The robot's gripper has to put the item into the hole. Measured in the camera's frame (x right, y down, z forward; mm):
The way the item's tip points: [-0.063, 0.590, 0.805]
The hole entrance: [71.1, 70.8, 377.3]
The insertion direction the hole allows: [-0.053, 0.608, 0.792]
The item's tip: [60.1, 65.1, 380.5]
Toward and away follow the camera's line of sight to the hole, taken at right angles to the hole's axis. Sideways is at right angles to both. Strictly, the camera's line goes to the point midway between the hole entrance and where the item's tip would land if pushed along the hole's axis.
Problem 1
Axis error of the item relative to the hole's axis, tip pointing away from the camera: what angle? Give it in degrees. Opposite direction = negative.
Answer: 1
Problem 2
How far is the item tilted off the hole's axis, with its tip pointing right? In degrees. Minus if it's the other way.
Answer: -1
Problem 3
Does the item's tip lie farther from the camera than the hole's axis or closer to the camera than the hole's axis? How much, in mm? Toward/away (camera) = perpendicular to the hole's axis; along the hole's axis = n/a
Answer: 1.1 mm farther
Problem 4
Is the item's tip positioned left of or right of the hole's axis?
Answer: Left
